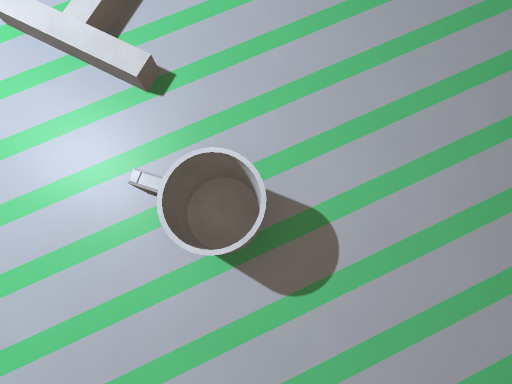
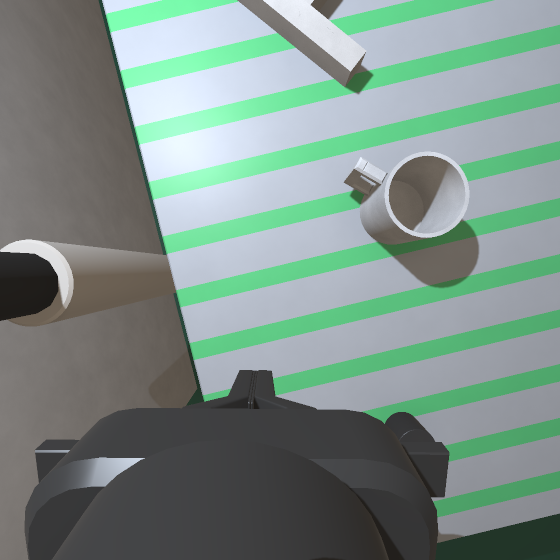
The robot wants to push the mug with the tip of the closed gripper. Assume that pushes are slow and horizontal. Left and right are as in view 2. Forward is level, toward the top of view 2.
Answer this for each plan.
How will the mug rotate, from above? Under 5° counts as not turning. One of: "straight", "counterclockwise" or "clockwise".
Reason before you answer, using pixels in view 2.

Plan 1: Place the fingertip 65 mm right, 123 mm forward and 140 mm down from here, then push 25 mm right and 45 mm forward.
Center of mass: [399, 202]
Path: [334, 202] to [361, 153]
Looking along the push, its line passes 57 mm left of the center of mass.
Pushing on the left turns it clockwise.
Answer: clockwise
